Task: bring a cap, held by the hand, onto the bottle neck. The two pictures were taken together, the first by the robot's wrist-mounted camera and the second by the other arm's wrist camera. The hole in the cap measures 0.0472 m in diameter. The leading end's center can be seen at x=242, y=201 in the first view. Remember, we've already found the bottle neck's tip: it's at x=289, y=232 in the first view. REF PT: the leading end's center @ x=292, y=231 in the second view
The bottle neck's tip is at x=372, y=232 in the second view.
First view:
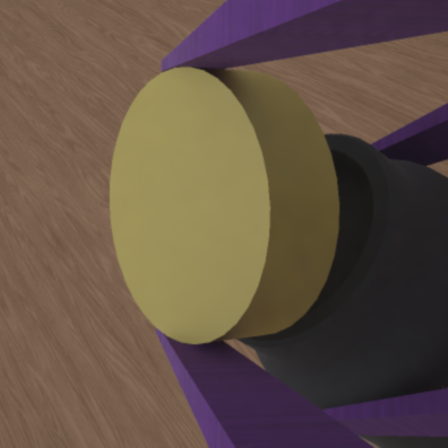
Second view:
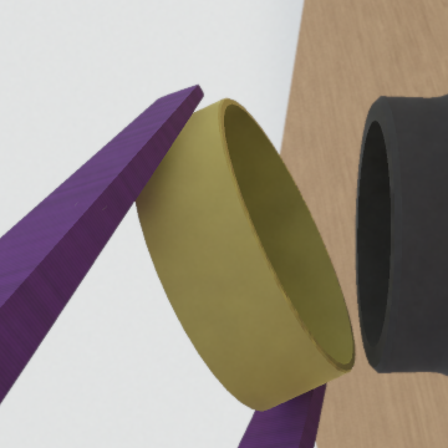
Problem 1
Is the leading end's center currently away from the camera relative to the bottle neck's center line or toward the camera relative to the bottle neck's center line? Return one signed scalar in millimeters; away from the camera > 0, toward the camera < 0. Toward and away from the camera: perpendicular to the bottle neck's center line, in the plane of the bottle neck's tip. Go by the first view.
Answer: 0.2

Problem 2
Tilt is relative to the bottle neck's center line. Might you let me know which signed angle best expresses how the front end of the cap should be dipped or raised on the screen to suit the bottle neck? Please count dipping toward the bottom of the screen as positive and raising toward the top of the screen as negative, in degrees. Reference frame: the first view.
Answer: +28.0°

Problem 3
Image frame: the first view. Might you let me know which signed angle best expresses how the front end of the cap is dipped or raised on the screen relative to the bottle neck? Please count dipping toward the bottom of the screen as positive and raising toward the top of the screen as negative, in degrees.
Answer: -28.0°
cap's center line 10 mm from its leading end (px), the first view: x=200, y=202
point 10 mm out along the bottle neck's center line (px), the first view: x=255, y=209
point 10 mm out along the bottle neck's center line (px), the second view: x=313, y=232
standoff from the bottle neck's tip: 13.5 mm
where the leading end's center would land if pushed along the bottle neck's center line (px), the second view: x=372, y=231
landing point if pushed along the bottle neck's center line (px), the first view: x=288, y=232
